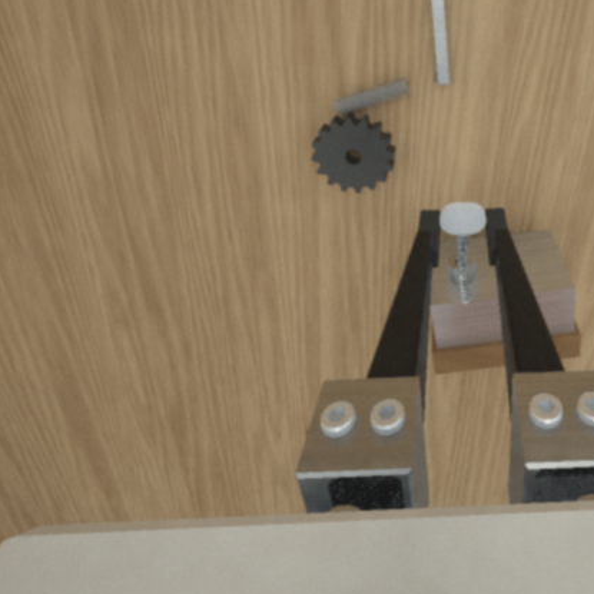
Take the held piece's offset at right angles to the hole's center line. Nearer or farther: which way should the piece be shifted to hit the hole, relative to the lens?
Farther
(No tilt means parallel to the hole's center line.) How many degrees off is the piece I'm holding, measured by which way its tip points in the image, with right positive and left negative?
-4°
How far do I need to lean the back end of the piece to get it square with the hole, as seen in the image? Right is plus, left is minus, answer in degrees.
-4°
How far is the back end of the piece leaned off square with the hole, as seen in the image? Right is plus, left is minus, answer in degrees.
4°
